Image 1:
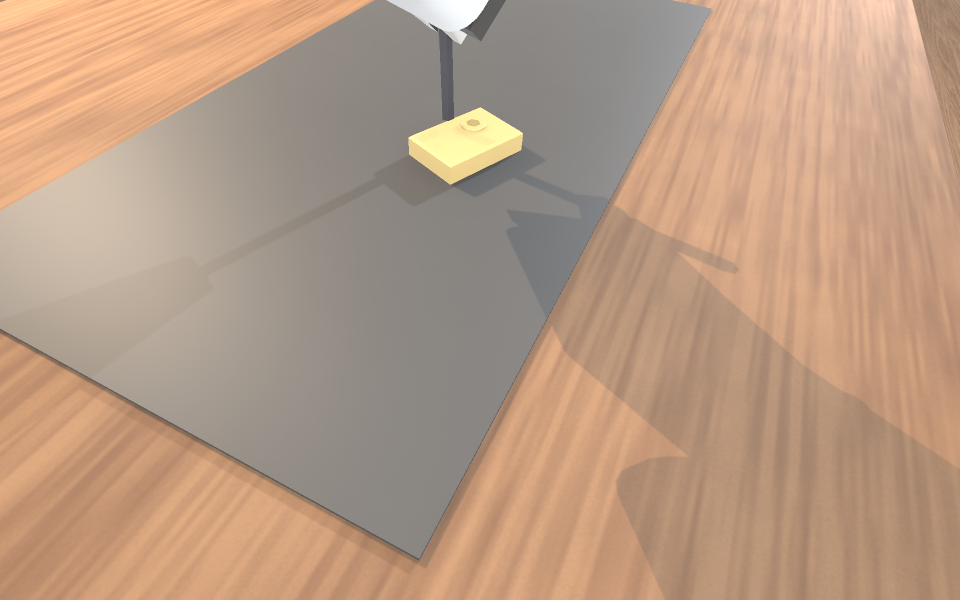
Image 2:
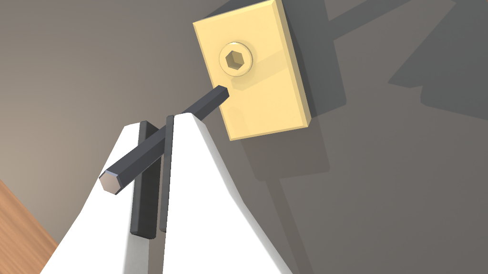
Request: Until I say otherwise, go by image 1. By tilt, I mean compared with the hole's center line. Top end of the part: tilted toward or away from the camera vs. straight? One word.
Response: away
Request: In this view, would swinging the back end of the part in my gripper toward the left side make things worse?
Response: Yes
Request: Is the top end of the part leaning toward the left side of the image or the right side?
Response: Left side
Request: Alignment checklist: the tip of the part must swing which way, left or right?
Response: left
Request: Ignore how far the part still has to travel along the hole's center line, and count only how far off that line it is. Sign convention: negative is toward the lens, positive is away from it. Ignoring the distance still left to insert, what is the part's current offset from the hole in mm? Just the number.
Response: -1
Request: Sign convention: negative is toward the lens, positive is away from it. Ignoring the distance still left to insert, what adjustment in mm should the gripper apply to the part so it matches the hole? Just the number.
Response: 1
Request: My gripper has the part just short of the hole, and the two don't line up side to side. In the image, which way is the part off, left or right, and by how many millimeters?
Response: Left, 11 mm
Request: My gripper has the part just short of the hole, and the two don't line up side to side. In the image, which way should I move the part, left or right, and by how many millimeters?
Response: Right, 11 mm
